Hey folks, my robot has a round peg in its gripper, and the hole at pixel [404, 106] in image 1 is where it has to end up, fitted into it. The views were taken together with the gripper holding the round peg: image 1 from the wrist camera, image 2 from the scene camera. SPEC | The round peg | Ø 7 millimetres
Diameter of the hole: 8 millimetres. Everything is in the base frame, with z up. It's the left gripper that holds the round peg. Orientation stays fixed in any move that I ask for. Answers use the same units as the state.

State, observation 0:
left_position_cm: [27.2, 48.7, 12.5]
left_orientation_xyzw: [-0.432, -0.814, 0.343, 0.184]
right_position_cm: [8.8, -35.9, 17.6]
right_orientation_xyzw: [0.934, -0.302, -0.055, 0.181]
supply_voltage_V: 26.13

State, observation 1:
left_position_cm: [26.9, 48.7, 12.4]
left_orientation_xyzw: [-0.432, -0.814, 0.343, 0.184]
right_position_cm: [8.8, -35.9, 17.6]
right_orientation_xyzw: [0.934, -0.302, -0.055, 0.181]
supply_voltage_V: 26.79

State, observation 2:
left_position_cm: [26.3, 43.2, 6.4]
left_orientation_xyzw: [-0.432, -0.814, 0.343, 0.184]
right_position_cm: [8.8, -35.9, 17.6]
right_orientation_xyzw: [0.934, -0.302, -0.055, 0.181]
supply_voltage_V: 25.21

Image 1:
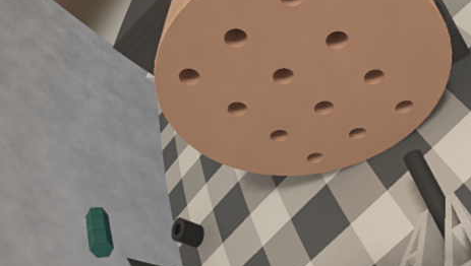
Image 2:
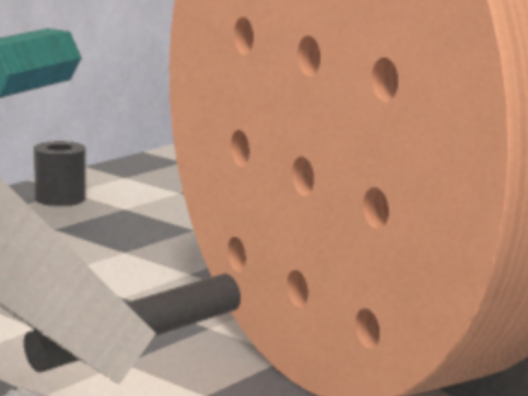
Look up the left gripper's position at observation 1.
[26.9, 48.7, 12.4]
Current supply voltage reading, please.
25.21 V
